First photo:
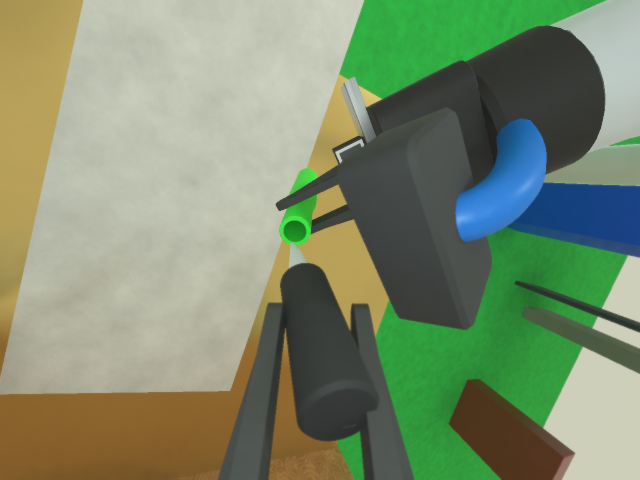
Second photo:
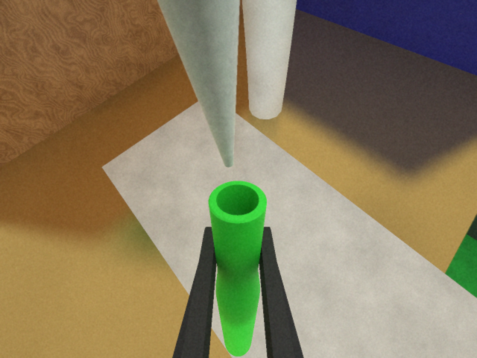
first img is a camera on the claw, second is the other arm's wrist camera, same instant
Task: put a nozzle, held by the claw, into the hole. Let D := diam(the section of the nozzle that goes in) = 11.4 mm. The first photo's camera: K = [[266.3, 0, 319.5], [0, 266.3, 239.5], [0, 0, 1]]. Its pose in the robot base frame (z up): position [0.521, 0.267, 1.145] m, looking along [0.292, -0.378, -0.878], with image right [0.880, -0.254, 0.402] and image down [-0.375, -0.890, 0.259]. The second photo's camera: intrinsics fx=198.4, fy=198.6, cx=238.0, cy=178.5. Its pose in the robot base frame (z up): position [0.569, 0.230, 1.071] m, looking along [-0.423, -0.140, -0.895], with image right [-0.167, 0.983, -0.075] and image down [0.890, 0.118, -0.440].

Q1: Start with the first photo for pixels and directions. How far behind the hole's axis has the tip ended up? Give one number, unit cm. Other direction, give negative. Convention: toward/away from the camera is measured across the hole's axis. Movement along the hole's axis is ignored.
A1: +0.24
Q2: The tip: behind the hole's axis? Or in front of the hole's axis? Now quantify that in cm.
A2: Behind, 0.24 cm
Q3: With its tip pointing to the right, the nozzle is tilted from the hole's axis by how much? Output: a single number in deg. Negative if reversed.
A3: -11
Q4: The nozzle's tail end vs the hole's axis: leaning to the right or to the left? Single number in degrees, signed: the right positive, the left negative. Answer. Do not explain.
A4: +11
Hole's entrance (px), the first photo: (294, 231)
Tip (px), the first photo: (292, 244)
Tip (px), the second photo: (228, 163)
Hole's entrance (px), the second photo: (237, 198)
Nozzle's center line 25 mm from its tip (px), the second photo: (208, 48)
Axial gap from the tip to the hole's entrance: 1.11 cm
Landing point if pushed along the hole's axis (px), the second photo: (230, 195)
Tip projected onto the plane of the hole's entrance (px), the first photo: (294, 235)
